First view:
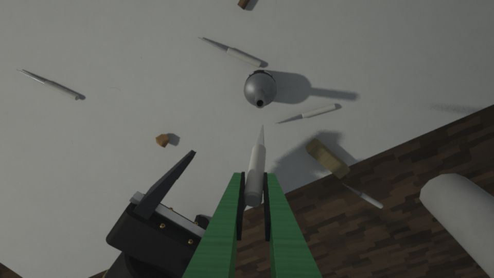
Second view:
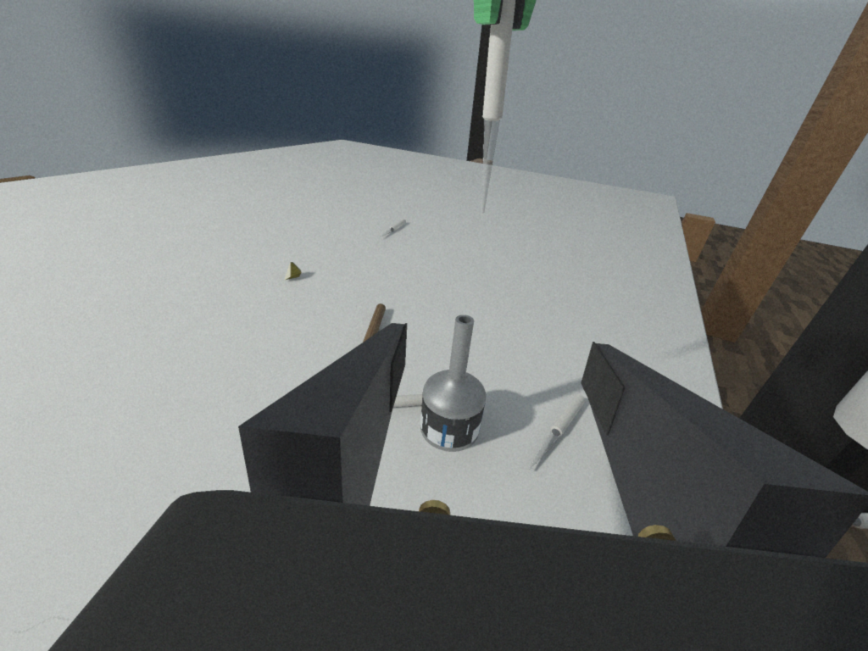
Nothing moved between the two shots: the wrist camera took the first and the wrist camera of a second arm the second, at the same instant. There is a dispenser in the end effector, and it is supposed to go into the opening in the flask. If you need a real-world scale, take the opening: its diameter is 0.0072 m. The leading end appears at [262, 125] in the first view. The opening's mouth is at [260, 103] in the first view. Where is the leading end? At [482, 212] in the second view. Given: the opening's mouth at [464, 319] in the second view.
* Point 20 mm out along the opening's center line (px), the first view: [260, 109]
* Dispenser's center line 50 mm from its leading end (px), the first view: [258, 157]
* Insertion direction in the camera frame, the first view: [0.06, -0.43, 0.90]
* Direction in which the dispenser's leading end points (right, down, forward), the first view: [0.11, -0.42, 0.90]
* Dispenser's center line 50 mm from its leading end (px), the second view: [495, 91]
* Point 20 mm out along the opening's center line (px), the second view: [469, 288]
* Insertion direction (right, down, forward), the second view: [-0.08, 0.83, 0.55]
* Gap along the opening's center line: 60.8 mm
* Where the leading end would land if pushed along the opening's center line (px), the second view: [467, 318]
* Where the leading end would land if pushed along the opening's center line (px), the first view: [262, 103]

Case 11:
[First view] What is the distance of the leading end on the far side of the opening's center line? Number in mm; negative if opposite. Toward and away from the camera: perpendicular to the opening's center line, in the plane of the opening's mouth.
-0.2

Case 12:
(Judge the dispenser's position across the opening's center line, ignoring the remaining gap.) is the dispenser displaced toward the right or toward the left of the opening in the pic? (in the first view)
toward the right

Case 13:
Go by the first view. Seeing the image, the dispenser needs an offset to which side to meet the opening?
The left

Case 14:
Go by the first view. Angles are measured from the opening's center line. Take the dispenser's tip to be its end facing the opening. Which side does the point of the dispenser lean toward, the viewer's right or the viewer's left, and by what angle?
The viewer's right, 3°

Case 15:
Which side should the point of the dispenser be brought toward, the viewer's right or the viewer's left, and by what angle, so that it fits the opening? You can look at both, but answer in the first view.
The viewer's left, 3°

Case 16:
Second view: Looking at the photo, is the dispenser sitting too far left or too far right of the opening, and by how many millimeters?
Too far right, 1.4 mm

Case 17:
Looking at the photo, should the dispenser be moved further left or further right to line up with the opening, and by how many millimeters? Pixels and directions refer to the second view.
Further left, 1.4 mm
